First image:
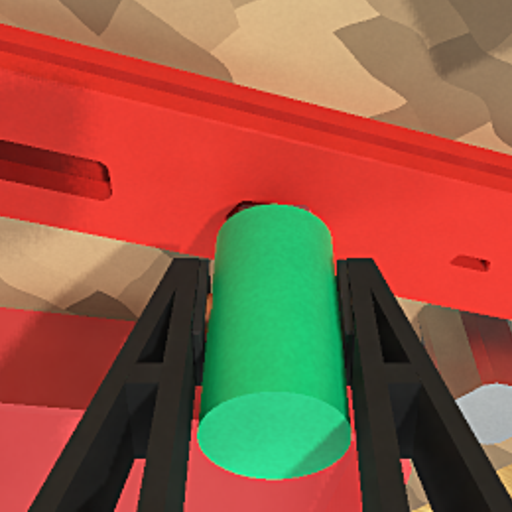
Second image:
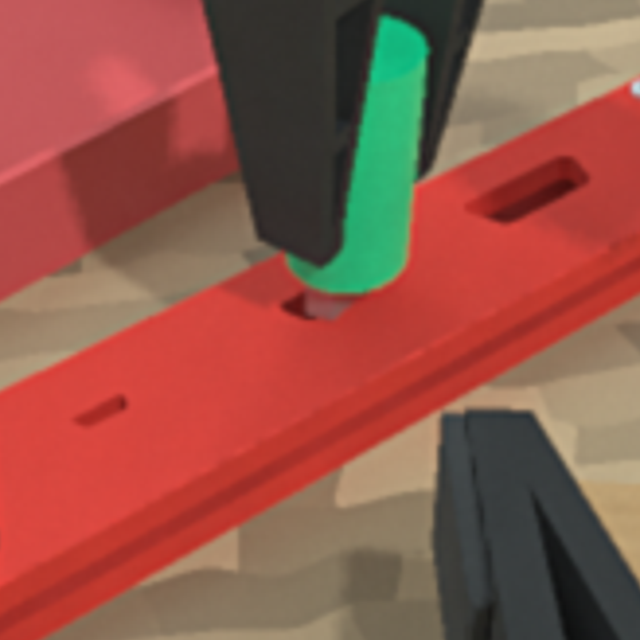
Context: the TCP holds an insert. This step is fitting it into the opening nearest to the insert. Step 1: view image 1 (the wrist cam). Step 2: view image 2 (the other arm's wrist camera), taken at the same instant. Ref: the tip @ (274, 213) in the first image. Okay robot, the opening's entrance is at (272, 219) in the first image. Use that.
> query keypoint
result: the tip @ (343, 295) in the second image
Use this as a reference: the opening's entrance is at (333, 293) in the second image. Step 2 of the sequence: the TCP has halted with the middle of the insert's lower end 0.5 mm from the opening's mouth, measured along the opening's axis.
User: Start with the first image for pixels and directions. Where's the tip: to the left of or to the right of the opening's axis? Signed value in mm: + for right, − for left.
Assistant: 0

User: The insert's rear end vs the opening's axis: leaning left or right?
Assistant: Left

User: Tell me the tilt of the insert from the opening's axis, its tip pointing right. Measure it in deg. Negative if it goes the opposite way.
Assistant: 3

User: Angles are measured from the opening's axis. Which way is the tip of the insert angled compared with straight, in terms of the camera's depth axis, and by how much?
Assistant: Away from the camera, 5°

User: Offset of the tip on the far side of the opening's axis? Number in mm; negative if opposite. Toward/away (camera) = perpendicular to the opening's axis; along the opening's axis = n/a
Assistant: -2

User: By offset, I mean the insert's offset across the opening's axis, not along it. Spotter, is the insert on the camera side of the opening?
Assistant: Yes

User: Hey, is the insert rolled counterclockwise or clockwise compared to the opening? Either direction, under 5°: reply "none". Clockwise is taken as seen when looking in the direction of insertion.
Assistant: Counterclockwise

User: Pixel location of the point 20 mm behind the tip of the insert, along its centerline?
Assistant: (274, 300)

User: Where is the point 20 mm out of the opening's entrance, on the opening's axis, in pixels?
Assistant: (279, 312)

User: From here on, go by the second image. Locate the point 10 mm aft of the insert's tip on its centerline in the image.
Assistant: (347, 239)

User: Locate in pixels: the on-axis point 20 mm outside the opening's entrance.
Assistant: (328, 181)

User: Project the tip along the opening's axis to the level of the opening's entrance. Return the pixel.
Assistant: (343, 298)

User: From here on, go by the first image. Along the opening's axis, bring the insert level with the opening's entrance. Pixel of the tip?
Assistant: (273, 211)
